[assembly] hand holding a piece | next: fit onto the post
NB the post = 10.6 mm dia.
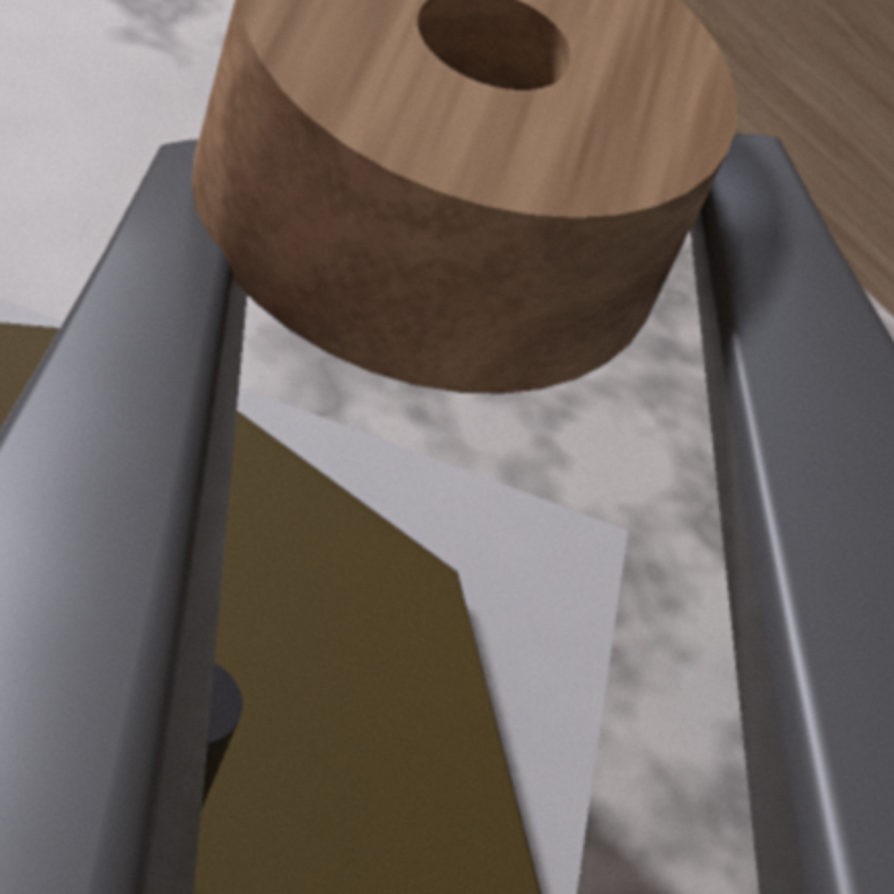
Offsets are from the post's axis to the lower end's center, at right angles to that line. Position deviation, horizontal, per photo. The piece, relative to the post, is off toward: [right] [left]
Right
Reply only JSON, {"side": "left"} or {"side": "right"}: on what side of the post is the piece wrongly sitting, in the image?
{"side": "right"}
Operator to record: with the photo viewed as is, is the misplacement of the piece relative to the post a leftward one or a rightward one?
Rightward
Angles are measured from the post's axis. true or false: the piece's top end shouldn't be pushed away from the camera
false
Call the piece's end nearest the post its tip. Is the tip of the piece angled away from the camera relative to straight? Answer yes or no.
yes
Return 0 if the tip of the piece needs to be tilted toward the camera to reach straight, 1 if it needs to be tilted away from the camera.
0
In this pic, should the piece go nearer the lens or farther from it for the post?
Farther
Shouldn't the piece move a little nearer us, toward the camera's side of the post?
No
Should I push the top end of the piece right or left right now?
Right
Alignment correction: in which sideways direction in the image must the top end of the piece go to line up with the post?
Right
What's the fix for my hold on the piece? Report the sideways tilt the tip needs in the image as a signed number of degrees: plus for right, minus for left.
-2°
